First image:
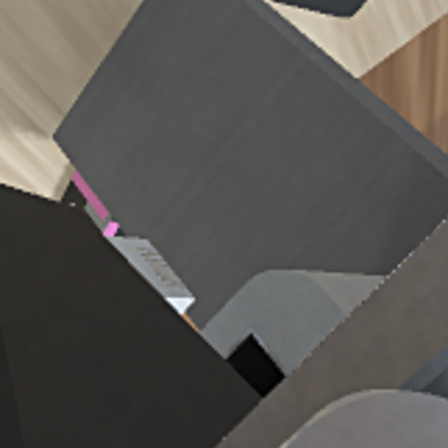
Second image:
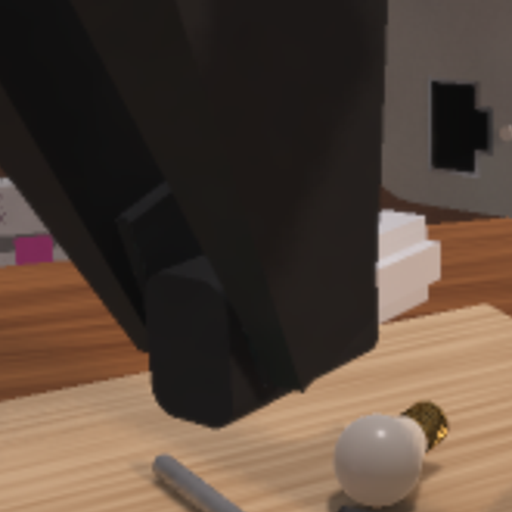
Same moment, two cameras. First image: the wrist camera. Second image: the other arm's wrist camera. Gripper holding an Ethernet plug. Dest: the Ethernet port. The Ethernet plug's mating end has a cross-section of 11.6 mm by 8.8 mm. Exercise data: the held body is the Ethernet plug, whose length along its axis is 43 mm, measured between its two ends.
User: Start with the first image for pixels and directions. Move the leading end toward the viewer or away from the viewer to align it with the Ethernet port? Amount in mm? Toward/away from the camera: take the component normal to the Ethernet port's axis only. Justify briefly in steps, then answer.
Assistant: The first image: leading end at [157, 285], Ethernet port at [262, 384]
The second image: leading end at [407, 254], Ethernet port at [453, 127]
Let g be the gap along the axis, d the offset away from the first image's camera, and s the offset downward in the first image
s ≈ -13.3 mm
In the first image it looks 11.9 mm out along the axis: 0.58 g + 0.81 d + 0.07 s = 11.9
In the second image it looks 11.0 mm out along the axis: 0.56 g - 0.39 d - 0.73 s = 11.0
Solving: g = 8.9 mm, d = 9.5 mm
Answer: Toward, 9.5 mm
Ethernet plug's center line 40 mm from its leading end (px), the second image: [203, 343]
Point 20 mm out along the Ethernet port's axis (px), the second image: [367, 154]
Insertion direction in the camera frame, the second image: [0.58, -0.19, 0.79]
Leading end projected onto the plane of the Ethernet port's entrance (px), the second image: [442, 238]
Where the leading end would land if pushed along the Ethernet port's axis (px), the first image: [200, 287]
